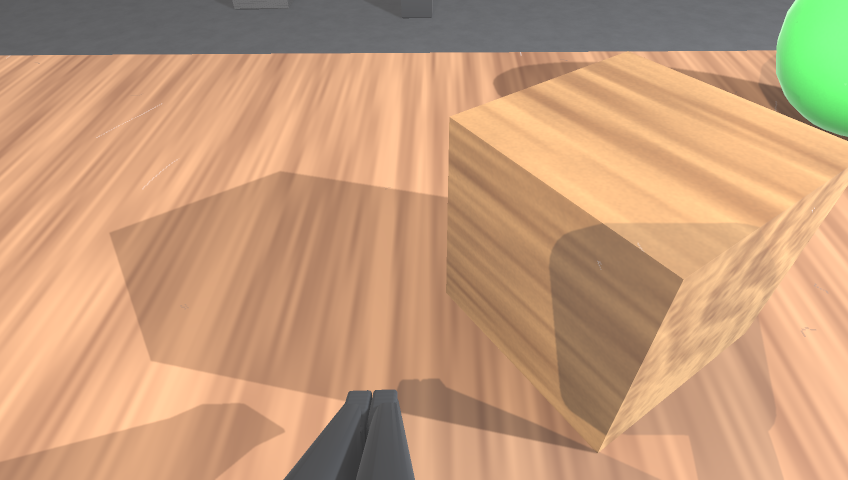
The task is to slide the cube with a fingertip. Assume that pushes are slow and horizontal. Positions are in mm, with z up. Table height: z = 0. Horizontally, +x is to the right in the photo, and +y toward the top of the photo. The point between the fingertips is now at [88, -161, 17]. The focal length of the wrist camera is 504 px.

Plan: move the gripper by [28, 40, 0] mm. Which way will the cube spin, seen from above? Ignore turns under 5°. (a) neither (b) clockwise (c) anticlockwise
b

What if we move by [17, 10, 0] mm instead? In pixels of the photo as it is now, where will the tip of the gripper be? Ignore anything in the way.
[458, 361]
